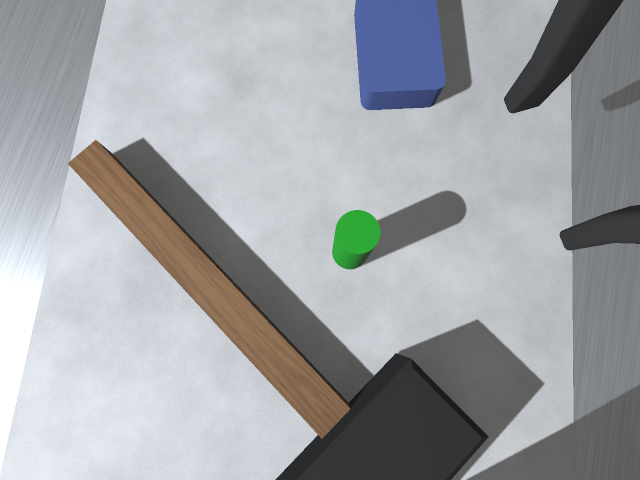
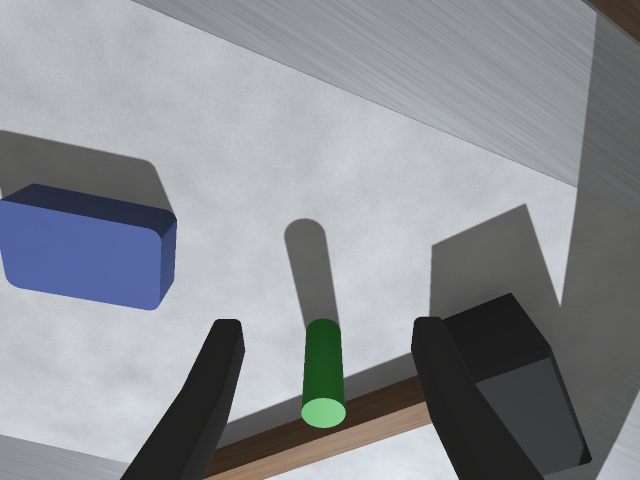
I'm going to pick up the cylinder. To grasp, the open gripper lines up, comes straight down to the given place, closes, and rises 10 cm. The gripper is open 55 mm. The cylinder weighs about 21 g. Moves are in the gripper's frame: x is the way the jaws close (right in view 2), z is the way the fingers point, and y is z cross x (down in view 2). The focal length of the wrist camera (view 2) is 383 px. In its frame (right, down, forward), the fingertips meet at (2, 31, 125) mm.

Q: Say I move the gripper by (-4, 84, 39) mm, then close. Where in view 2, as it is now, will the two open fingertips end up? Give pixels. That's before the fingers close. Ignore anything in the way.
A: (268, 408) and (374, 408)

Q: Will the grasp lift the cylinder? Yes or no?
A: Yes
